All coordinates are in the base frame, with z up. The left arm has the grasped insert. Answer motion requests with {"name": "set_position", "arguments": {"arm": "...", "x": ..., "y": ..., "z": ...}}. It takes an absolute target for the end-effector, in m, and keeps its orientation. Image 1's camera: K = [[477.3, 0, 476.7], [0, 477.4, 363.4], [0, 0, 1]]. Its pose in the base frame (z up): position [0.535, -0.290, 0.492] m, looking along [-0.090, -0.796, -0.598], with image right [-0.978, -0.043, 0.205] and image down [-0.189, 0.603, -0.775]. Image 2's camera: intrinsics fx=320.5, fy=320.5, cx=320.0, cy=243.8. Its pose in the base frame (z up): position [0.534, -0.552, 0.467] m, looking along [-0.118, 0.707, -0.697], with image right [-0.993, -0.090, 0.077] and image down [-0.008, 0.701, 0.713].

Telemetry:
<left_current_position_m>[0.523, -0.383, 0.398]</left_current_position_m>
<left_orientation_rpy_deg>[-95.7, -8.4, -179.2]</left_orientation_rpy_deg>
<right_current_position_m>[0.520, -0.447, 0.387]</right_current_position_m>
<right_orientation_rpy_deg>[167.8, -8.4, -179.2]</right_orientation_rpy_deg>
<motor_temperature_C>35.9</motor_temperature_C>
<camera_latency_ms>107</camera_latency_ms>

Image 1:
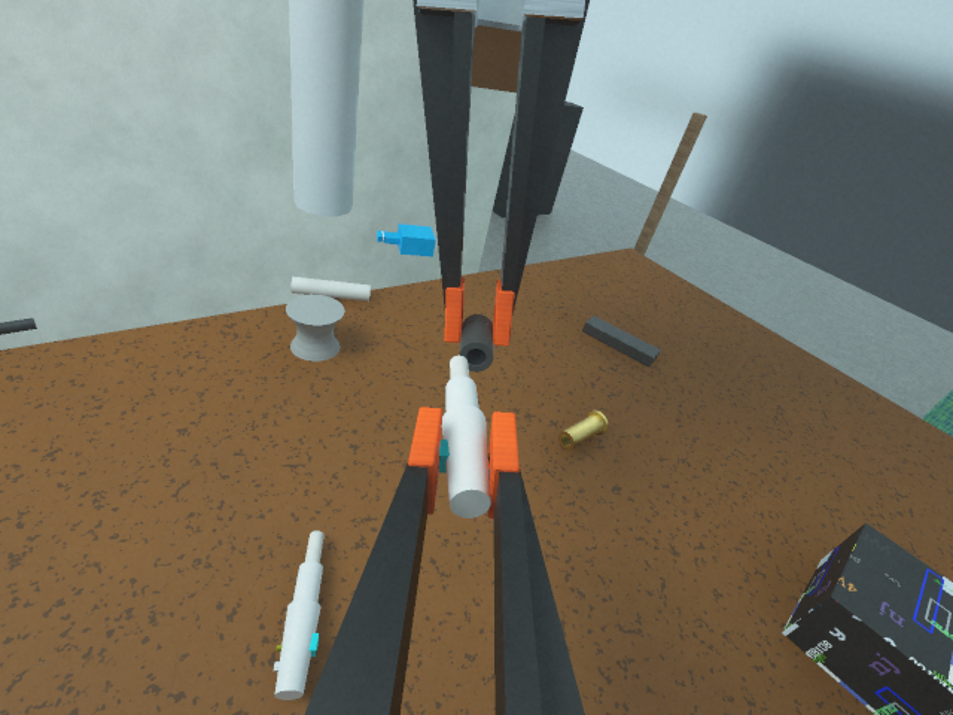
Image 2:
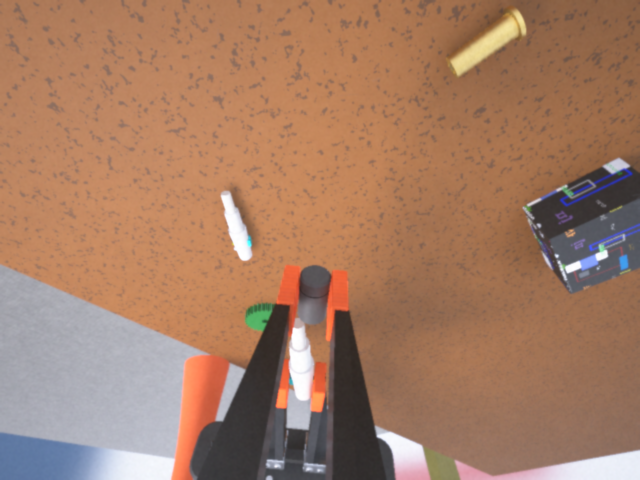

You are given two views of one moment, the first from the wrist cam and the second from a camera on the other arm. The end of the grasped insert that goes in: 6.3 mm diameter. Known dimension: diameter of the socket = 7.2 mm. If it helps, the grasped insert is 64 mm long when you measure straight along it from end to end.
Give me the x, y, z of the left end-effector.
[0.523, -0.383, 0.398]
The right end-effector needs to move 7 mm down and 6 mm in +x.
{"name": "set_position", "arguments": {"arm": "right", "x": 0.526, "y": -0.447, "z": 0.380}}
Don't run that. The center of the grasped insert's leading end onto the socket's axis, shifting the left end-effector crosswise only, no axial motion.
{"name": "set_position", "arguments": {"arm": "left", "x": 0.517, "y": -0.383, "z": 0.397}}
